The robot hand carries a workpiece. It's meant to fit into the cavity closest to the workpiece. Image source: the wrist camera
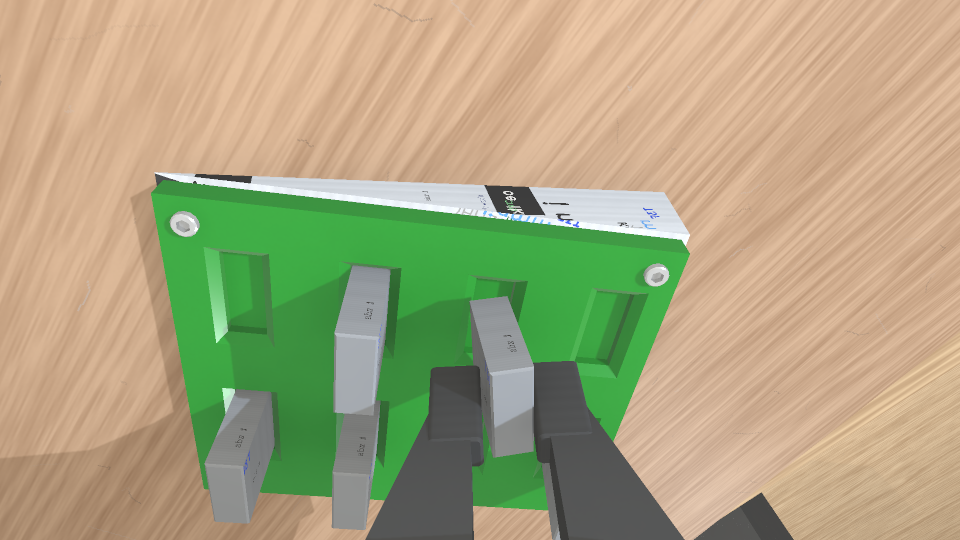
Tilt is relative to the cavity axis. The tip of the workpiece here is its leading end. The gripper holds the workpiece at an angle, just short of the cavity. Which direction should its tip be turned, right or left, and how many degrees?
Right, 8 degrees
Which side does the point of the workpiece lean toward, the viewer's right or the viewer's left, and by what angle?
The viewer's left, 8°
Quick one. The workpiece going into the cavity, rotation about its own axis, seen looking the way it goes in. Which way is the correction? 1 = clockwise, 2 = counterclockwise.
1
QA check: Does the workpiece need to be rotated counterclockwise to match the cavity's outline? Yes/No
No
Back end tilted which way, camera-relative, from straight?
Toward the camera.
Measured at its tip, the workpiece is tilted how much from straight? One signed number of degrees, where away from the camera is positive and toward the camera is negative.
+4°
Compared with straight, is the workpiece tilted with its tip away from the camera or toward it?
It's tilted with its tip away from the camera.
